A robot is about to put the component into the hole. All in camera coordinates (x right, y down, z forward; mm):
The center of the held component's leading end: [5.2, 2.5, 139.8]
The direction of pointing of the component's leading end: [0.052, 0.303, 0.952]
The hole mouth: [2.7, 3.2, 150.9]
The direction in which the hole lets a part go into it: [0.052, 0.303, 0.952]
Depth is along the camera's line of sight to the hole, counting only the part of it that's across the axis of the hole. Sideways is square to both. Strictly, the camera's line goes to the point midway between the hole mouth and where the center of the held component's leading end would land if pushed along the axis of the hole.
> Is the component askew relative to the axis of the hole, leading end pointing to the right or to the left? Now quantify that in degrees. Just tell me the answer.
0.0°
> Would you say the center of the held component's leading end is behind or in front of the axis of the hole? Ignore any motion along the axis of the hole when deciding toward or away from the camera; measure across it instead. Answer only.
in front
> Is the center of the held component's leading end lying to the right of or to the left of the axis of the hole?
right
